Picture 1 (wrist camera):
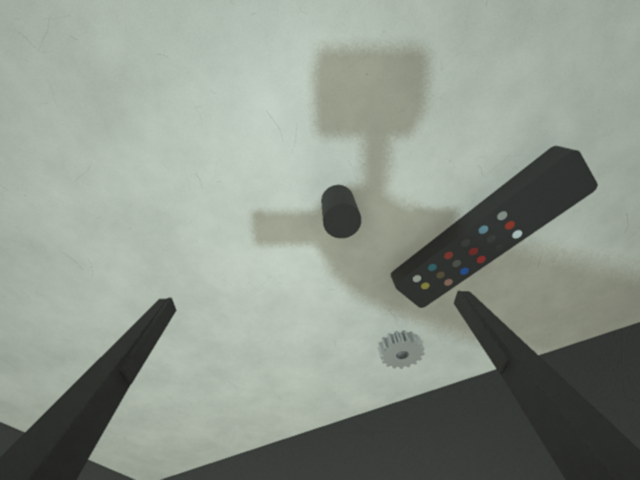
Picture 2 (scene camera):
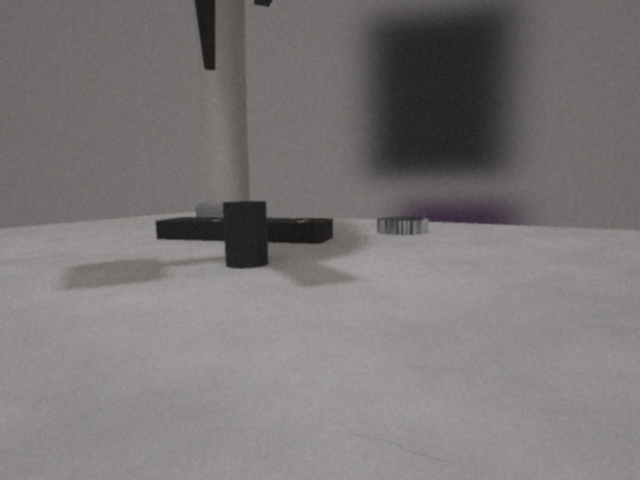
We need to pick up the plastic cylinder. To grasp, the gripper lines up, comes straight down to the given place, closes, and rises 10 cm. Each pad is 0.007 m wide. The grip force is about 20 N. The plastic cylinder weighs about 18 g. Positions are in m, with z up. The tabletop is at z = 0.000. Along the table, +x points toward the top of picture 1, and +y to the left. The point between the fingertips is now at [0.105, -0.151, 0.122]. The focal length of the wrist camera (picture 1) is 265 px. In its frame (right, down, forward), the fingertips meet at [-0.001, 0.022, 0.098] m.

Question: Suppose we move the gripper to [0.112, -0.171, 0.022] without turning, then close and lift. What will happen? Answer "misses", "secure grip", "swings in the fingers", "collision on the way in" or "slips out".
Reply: slips out

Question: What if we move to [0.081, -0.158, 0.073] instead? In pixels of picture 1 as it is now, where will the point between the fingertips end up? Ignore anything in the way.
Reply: [327, 272]

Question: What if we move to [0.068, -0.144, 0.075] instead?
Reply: [304, 292]

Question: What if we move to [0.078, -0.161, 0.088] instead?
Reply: [336, 294]

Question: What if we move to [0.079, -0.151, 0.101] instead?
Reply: [316, 311]
